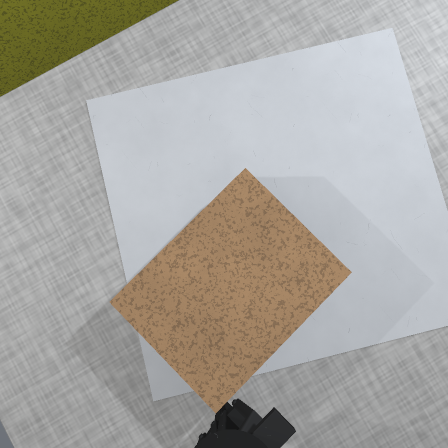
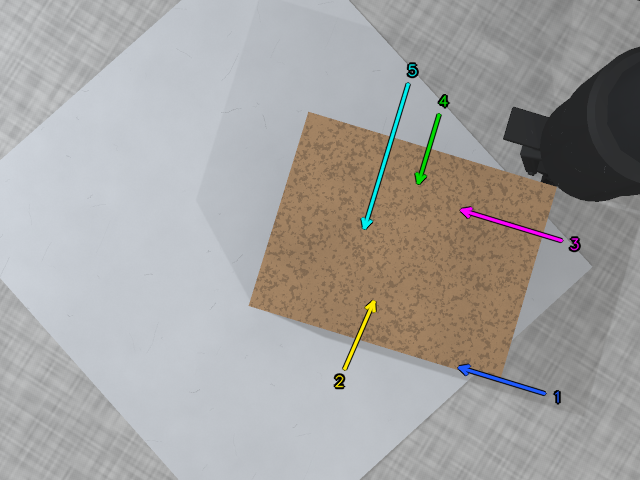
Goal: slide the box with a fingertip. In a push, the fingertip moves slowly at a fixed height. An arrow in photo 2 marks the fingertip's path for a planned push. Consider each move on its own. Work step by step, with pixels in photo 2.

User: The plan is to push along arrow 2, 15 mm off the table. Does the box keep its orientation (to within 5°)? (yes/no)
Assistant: Center of mass: (400, 247)
Path: (344, 368) to (373, 302)
Looking along the push, its line passes 2 mm left of the center of mass.
That leaves almost no lever to turn it.
Answer: yes

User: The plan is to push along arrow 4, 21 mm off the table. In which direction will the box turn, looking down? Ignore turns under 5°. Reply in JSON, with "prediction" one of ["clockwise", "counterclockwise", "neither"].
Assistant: Center of mass: (400, 247)
Path: (439, 114) to (418, 182)
Looking along the push, its line passes 1 mm right of the center of mass.
That leaves almost no lever to turn it.
Answer: {"prediction": "neither"}
